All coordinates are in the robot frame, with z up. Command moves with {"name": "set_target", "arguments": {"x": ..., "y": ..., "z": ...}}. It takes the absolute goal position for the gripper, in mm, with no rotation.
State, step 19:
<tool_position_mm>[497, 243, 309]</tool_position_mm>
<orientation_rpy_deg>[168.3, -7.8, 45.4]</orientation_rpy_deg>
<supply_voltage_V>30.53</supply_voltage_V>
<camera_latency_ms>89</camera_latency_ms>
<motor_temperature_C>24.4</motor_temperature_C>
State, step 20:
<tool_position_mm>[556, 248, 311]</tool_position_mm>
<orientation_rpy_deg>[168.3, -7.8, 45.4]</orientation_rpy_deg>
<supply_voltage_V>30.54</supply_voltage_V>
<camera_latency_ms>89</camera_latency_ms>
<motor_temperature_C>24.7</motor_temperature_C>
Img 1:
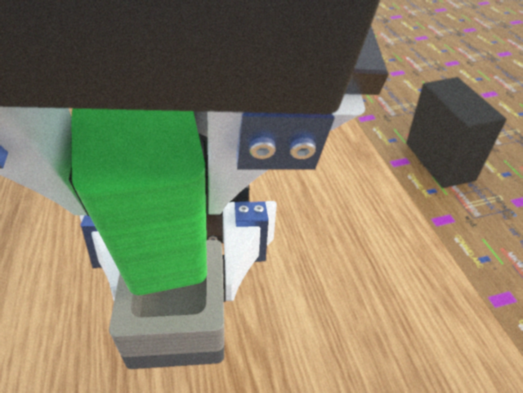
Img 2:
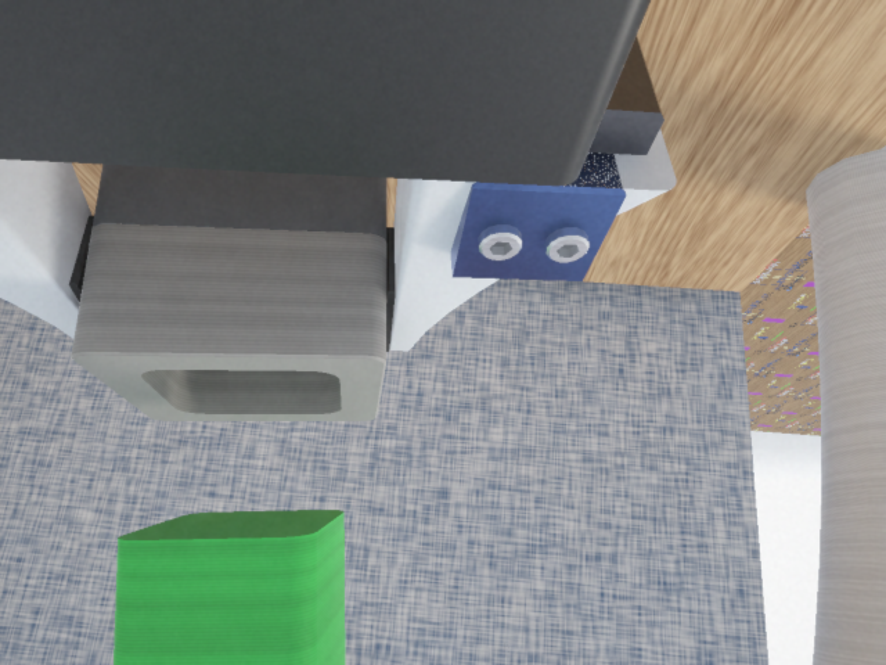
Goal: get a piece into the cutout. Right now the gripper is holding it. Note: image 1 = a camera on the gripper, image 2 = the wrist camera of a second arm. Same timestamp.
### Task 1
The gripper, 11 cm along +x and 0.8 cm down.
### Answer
{"name": "set_target", "arguments": {"x": 666, "y": 248, "z": 303}}
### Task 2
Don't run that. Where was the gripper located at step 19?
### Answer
[497, 243, 309]
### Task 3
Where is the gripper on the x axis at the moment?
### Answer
556
